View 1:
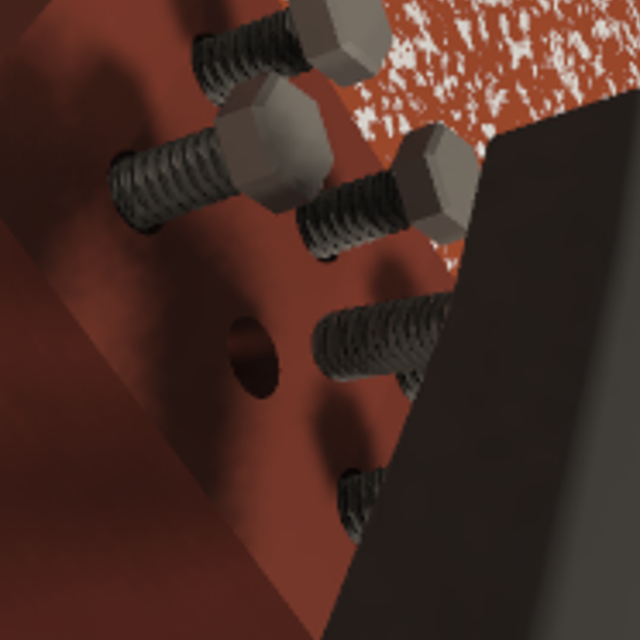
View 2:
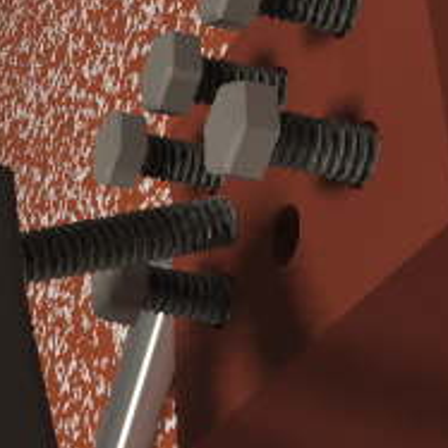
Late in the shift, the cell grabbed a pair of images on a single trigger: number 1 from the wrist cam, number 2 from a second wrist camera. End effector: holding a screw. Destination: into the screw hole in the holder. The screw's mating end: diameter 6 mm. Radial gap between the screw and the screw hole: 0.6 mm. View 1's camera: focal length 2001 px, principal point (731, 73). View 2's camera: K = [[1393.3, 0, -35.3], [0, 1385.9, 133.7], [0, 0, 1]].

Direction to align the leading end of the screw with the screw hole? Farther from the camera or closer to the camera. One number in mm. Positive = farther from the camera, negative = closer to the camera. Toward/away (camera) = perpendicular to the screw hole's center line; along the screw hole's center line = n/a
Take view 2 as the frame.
+1.3

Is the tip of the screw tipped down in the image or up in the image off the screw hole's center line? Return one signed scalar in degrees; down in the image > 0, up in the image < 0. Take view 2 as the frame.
-19.3

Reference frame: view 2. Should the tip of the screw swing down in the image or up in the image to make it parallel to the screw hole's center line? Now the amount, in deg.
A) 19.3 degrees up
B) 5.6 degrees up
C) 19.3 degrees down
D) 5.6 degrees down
C

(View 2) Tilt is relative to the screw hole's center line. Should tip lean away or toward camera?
toward
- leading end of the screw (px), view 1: (336, 346)
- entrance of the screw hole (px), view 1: (254, 357)
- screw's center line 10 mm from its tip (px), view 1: (419, 332)
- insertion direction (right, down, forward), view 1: [-0.90, 0.32, 0.30]
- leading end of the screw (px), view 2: (227, 220)
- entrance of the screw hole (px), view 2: (285, 235)
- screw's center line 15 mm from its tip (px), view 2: (101, 244)
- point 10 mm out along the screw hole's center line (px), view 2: (201, 219)
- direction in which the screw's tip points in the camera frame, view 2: [0.95, -0.15, 0.28]
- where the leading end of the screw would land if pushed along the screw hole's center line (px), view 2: (290, 232)
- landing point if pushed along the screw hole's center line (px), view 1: (260, 371)

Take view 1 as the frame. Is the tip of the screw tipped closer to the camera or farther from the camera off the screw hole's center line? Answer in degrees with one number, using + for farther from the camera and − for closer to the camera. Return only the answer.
+19.7

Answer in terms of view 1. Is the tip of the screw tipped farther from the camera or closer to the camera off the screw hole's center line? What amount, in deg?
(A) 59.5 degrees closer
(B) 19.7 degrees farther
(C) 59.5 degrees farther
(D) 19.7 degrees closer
B
